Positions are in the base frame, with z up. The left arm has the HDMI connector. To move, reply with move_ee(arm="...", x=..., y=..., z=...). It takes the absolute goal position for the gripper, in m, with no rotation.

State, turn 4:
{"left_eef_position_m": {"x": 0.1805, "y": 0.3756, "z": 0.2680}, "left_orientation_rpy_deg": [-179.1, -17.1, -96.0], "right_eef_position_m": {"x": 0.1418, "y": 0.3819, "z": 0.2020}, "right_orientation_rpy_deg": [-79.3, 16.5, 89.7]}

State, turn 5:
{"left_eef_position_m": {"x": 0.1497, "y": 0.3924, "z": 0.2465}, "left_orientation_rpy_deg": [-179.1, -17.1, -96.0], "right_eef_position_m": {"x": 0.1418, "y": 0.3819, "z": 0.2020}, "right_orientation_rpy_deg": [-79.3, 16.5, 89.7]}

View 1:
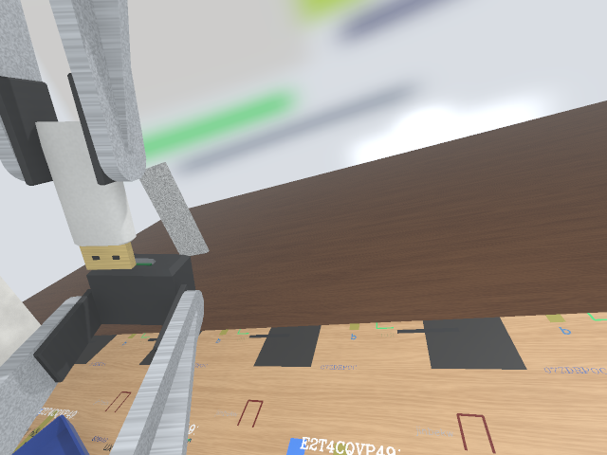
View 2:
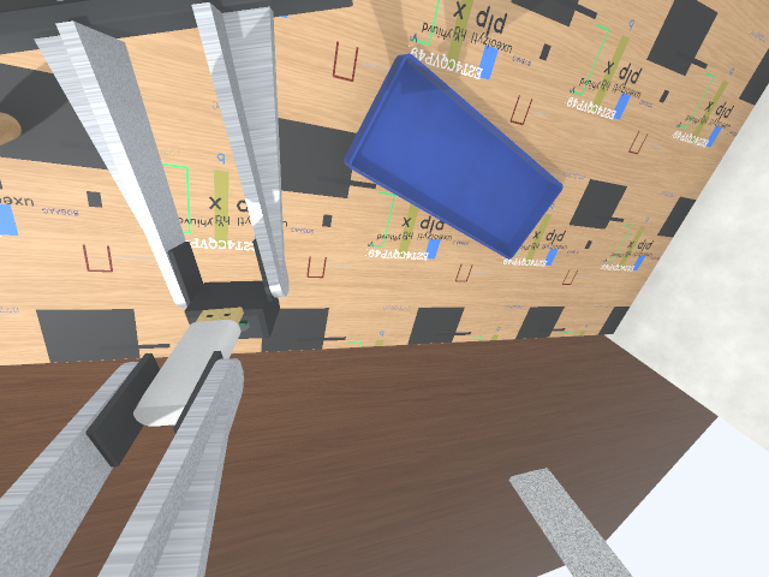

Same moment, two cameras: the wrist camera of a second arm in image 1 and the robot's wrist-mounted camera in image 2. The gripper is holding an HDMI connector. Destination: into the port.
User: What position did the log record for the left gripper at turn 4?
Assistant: {"x": 0.1805, "y": 0.3756, "z": 0.2680}

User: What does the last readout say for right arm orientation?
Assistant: [-79.3, 16.5, 89.7]
